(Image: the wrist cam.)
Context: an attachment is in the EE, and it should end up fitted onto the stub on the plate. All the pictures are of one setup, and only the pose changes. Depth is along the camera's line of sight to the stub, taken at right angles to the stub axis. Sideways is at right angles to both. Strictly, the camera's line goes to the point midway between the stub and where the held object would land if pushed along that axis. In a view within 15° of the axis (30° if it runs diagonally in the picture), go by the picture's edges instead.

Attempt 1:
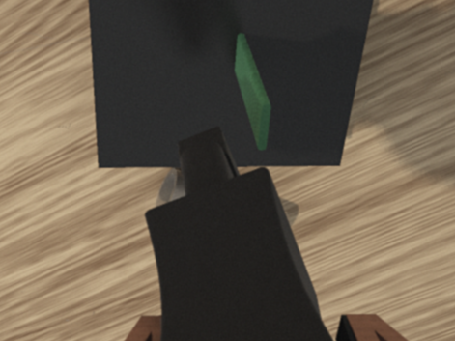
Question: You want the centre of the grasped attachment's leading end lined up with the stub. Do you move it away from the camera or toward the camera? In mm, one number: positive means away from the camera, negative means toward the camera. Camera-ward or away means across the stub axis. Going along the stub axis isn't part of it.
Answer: -6.3

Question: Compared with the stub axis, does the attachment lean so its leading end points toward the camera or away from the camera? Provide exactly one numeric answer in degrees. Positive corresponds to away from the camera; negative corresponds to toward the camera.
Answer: 4

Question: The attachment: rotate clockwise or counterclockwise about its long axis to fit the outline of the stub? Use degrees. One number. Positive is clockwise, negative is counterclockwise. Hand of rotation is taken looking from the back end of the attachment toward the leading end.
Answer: 23

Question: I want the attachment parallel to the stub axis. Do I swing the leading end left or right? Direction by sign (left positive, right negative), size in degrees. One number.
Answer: -2

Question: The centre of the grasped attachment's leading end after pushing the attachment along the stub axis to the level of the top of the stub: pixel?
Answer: [212, 163]

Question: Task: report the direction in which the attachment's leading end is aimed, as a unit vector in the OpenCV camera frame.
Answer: [-0.01, -0.50, 0.87]

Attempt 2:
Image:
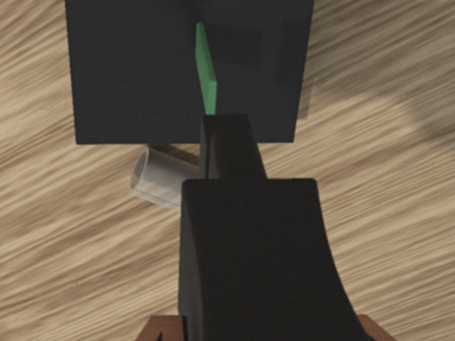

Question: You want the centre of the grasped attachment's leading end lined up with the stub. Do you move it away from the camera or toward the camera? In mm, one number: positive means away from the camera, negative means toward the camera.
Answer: 0.0

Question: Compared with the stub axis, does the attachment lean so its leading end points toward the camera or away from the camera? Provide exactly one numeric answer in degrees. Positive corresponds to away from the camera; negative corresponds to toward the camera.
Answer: 0

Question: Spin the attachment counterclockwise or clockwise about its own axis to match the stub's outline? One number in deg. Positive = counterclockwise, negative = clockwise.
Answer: 0

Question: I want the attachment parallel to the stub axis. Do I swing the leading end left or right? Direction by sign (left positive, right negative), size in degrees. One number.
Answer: 0

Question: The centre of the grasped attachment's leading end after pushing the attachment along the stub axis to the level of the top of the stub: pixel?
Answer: [211, 101]

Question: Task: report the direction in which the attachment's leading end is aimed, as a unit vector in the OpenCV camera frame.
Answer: [0.00, -0.57, 0.82]

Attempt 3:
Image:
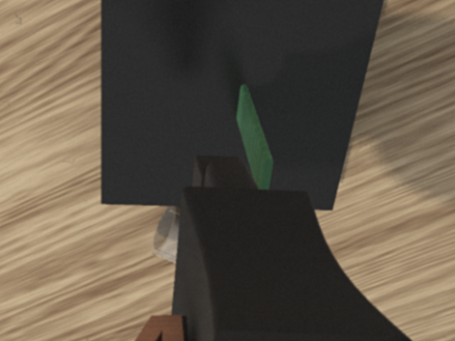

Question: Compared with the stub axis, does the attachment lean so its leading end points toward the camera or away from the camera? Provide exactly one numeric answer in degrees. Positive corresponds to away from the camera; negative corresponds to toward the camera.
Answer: 10

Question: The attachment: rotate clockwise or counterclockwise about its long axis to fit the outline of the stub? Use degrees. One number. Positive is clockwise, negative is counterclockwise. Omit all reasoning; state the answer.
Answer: -1

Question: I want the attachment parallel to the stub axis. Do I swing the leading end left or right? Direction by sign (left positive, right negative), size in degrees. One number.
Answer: -4

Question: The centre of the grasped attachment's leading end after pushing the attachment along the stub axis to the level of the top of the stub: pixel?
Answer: [211, 186]

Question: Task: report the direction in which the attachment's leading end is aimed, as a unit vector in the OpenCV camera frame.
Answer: [-0.02, -0.38, 0.93]

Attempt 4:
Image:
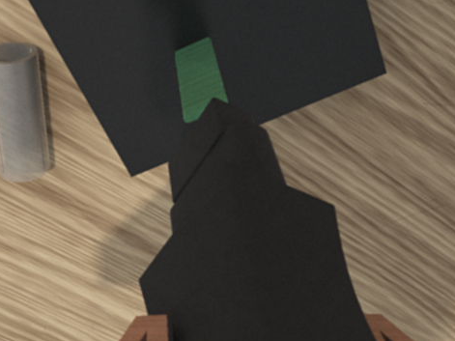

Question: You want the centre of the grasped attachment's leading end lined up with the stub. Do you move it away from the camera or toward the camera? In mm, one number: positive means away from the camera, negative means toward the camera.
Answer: 3.1

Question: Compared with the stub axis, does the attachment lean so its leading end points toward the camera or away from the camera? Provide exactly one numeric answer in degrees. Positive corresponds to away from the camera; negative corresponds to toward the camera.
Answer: -5

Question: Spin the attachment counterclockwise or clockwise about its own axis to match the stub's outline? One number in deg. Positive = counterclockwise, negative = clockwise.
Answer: -37

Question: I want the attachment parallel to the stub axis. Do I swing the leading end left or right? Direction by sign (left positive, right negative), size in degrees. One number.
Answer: -1

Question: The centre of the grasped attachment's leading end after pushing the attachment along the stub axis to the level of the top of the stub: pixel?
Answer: [201, 101]

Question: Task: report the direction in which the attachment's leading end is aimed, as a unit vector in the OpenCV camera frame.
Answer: [-0.04, -0.62, 0.78]

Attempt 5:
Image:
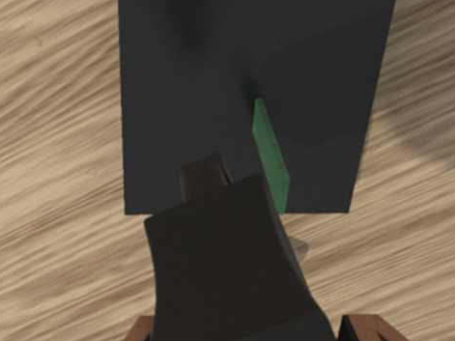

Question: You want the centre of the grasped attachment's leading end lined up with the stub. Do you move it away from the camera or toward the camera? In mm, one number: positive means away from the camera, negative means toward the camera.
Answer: 10.9

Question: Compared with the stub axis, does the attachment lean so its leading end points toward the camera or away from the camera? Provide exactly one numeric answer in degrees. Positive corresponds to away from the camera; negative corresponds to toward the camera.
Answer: 12

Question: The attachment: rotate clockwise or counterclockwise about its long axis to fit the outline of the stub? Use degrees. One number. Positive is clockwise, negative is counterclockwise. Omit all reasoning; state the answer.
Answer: 24

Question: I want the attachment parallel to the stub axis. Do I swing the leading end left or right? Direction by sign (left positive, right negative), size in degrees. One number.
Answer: -3

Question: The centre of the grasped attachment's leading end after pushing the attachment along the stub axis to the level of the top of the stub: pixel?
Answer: [212, 178]

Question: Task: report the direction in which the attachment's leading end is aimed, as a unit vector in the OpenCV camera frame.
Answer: [0.01, -0.38, 0.93]

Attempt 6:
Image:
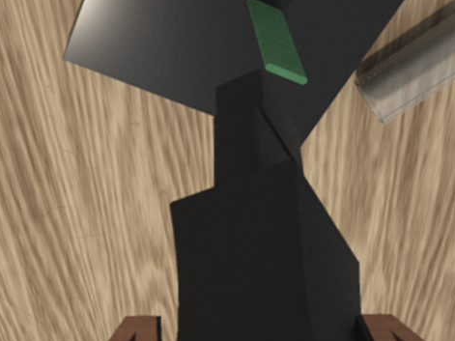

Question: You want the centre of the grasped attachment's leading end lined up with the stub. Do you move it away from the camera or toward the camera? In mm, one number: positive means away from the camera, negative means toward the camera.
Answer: 10.5

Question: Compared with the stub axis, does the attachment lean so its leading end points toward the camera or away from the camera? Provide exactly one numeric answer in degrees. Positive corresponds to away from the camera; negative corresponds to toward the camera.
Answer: -7

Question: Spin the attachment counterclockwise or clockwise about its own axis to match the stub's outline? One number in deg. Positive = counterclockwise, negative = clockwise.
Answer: 35

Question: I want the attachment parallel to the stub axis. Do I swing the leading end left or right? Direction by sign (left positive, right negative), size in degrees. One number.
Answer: 6

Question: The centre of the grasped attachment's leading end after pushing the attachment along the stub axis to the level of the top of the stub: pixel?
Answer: [244, 50]

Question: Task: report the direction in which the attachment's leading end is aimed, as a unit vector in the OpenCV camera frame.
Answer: [0.07, -0.74, 0.67]

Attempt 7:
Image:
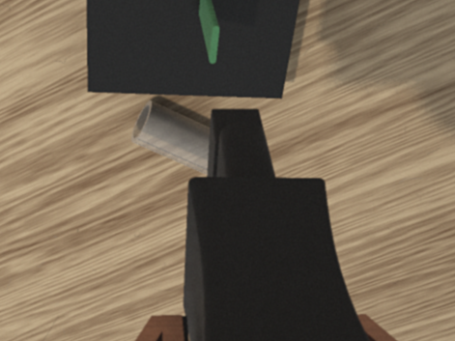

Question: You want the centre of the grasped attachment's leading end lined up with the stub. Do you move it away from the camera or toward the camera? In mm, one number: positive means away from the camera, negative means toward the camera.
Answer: -0.3

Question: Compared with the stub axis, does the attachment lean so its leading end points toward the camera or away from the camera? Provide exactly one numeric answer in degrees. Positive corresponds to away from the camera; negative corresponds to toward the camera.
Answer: -1

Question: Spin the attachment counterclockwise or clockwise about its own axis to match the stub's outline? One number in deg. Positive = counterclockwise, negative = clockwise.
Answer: -3

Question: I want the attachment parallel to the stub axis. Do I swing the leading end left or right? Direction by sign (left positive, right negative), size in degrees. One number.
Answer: 2

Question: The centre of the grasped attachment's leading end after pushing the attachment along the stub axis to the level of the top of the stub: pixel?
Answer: [208, 47]

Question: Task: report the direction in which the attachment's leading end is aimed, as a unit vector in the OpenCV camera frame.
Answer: [0.03, -0.59, 0.81]

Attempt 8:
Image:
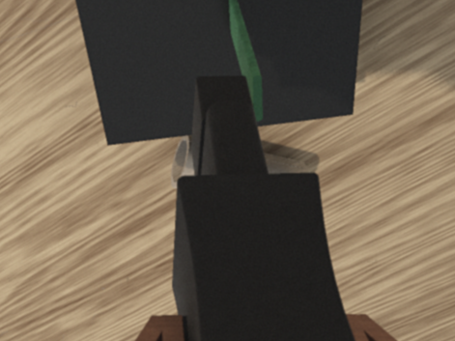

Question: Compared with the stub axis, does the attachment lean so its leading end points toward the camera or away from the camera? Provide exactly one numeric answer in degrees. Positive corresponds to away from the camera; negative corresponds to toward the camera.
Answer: -7

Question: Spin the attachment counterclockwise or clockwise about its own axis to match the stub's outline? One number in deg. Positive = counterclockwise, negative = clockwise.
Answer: 8

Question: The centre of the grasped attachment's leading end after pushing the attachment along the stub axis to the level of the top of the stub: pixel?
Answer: [215, 102]

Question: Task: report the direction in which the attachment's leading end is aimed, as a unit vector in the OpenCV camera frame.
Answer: [-0.03, -0.72, 0.69]
